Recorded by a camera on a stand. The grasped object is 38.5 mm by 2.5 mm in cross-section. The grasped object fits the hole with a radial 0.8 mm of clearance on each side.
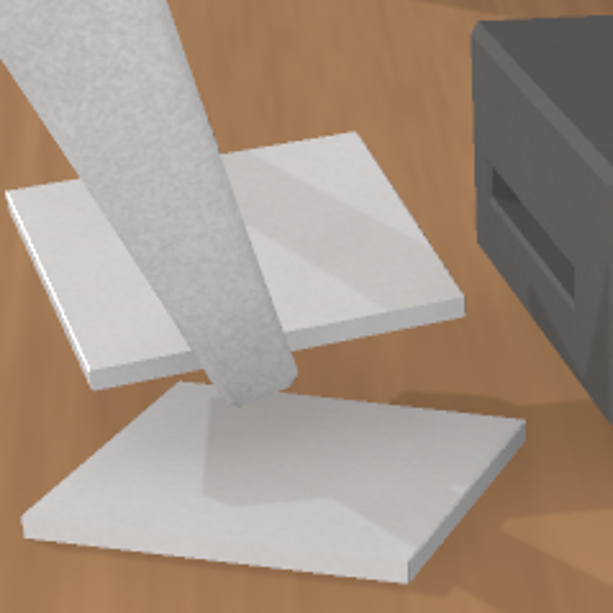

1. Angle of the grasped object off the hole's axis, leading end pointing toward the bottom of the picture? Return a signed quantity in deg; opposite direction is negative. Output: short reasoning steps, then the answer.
Leading end at (409, 220)
30 mm back along its center line: (145, 269)
If it were straight, that would be at (138, 239)
The difference has a component of 30.2 px toward the bottom of the picture
At about 9.25 px/mm, that's 30.2 / 9.25 = 3.3 mm
Its rear end leans asin(3.3 / 30) = 6° that way, so its leading end points toward the top of the picture
Answer: -6

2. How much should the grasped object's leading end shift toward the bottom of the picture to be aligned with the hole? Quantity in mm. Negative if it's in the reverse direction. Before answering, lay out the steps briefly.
Leading end at (409, 220), hole at (528, 231)
Gap along the axis ≈ 13.5 mm
Pushed straight in, it lands at (526, 211)
Its miss has a component of 19.7 px toward the top of the picture
Scale that way ≈ 8.78 px/mm
Offset = 19.7 / 8.78 = 2.2 mm
Answer: 2.2

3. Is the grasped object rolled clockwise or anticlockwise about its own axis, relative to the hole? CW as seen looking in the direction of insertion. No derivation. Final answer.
clockwise

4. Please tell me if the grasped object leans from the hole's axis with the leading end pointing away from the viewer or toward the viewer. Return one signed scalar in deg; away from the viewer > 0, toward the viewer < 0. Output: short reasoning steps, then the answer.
If it were straight, the grasped object would be seen about 79° from end-on
It's seen about 76° from end-on
Its rear end leans 79 - 76 = 3° toward the viewer, so its leading end points away from the viewer
Answer: 3
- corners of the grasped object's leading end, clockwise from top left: (357, 131), (465, 296), (466, 316), (358, 150)
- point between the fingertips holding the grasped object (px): (224, 274)
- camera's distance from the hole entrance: 33.1 cm
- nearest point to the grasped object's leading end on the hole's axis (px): (412, 240)
